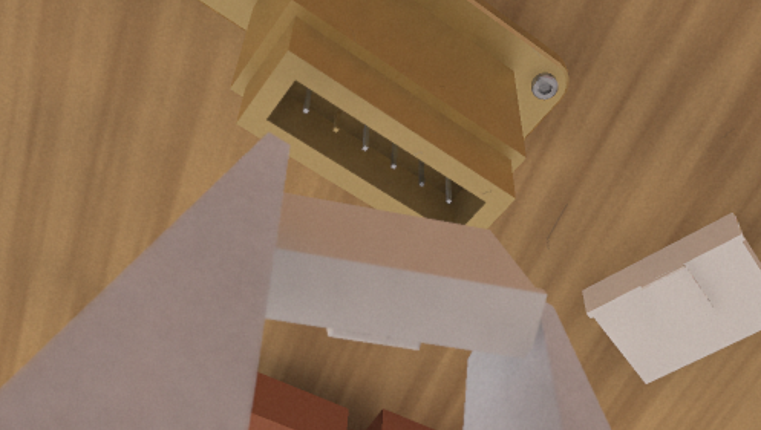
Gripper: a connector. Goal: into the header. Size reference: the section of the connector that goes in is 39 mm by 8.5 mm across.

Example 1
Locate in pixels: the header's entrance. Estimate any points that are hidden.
(379, 162)
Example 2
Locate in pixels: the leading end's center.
(358, 233)
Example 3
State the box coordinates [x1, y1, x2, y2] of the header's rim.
[266, 79, 486, 236]
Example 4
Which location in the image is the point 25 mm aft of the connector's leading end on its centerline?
(379, 289)
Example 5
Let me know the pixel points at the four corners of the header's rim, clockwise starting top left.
(295, 79), (486, 202), (454, 236), (266, 119)
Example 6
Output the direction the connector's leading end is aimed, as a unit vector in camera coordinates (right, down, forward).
[-0.15, -0.36, 0.92]
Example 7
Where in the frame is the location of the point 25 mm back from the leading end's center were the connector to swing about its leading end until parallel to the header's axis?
(350, 344)
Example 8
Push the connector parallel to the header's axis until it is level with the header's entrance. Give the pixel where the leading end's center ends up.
(365, 141)
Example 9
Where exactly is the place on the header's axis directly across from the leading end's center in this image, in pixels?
(374, 255)
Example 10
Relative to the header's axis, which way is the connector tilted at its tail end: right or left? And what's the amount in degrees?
Right, 8°
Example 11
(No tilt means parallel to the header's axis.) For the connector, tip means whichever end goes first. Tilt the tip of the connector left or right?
Right
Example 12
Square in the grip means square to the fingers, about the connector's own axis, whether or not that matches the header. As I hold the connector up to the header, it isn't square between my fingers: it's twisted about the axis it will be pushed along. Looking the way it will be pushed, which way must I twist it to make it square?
Clockwise
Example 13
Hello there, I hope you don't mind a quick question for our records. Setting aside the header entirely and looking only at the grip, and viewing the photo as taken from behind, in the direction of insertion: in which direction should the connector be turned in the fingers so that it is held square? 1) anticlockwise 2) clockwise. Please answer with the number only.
2
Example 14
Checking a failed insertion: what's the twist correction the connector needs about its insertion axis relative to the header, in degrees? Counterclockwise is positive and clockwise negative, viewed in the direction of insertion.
-22°
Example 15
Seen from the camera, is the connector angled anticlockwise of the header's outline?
Yes
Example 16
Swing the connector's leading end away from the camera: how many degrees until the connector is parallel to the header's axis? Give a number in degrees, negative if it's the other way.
-19
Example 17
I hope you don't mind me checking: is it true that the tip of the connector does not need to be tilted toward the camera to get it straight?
No
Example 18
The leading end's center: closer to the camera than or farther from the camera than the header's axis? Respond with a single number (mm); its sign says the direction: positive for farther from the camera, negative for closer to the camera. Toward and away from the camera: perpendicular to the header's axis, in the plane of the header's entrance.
-3.8
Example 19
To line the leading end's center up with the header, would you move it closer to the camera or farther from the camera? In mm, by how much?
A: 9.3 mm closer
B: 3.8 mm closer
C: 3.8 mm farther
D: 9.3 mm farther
C
